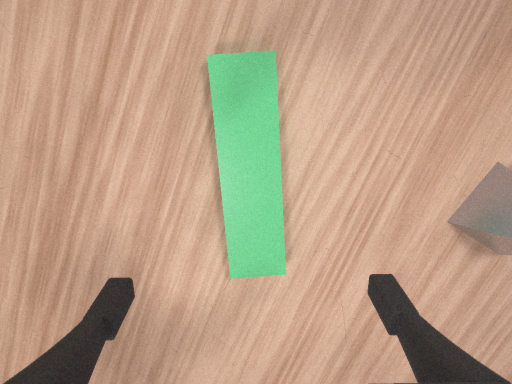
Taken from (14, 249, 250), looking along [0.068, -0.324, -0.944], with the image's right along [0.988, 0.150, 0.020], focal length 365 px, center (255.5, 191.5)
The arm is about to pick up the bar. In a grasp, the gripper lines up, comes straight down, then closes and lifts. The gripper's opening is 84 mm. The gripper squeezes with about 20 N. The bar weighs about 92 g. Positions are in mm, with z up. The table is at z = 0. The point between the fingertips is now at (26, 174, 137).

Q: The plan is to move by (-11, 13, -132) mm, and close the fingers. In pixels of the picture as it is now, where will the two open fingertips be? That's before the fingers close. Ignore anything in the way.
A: (175, 158) and (297, 157)

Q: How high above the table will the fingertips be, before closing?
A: 6 mm

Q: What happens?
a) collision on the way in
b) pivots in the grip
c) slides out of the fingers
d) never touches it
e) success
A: e
